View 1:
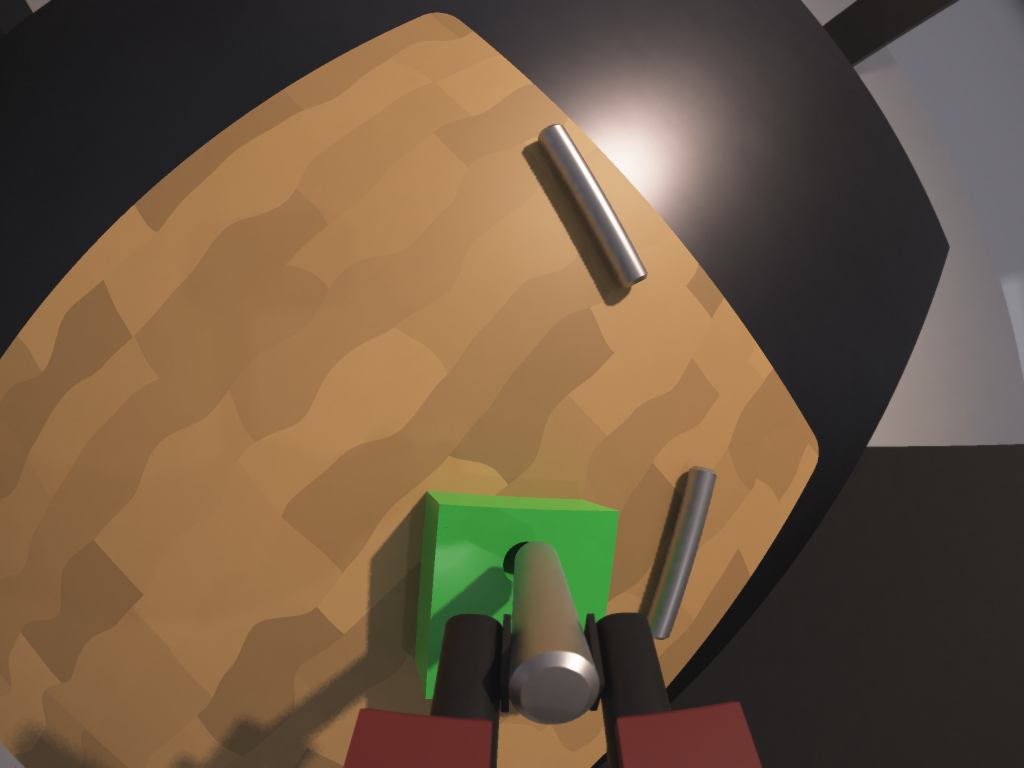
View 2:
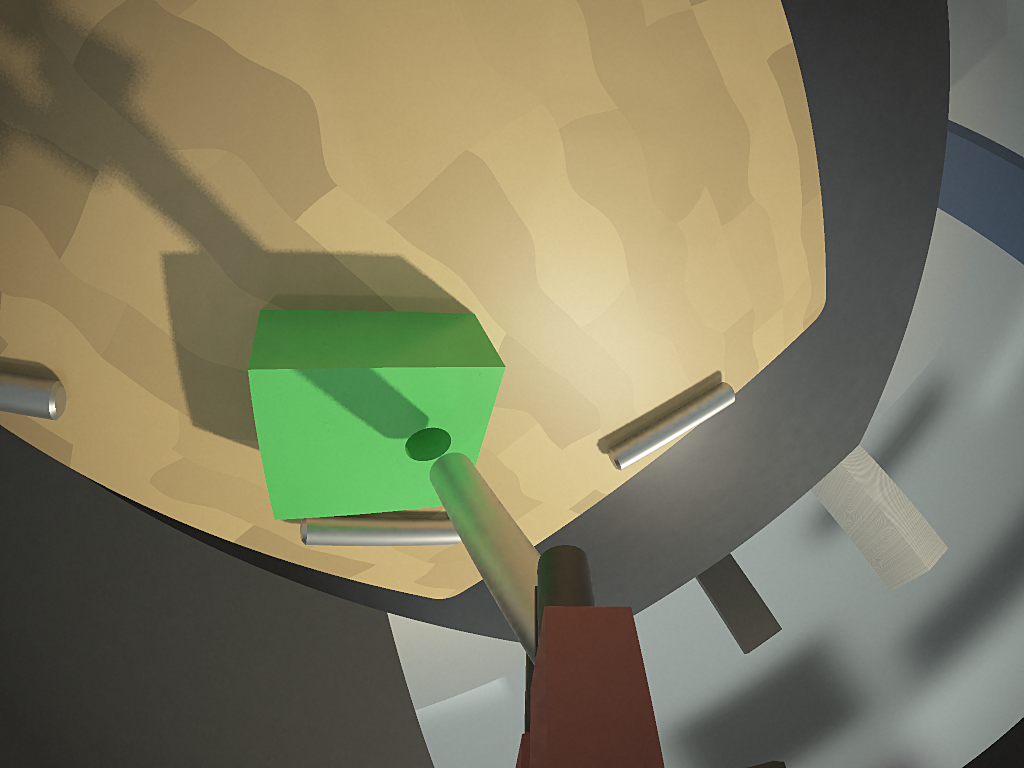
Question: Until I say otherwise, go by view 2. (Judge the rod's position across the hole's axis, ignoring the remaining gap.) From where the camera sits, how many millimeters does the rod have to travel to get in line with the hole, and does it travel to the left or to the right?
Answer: 4.4 mm, to the left
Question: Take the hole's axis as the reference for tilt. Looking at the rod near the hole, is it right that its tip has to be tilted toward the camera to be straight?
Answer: Yes
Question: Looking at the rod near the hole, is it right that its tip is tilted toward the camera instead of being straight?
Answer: No
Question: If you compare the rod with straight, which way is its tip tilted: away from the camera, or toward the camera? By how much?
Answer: Away from the camera, 17.5 degrees
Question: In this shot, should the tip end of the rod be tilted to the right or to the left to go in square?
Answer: It should be tilted to the right.
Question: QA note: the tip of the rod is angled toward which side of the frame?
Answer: Left
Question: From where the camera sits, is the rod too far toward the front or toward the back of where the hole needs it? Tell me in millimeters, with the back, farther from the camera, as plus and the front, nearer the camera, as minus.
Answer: +1.1 mm
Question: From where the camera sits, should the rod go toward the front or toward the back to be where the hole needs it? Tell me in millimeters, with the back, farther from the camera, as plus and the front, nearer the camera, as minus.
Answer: -1.1 mm
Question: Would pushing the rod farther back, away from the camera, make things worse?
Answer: Yes
